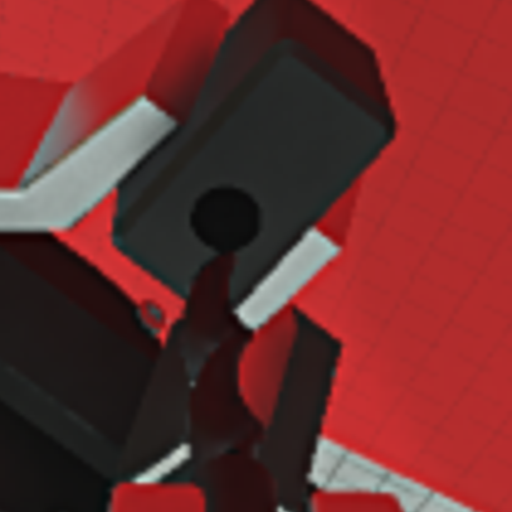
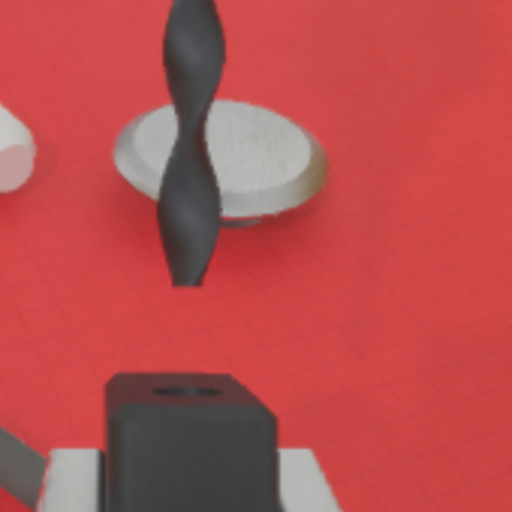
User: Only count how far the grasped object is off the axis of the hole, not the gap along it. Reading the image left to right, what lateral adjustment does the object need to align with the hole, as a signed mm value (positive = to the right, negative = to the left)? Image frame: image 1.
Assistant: +1 mm
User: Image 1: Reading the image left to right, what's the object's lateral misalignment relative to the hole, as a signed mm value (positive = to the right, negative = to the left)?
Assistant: -1 mm
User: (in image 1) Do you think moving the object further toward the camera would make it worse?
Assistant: No
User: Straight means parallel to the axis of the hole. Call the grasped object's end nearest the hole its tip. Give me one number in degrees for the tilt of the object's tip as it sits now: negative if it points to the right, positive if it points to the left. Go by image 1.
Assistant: +2°
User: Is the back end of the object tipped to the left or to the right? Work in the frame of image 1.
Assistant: right
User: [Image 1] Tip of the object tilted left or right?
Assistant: Left
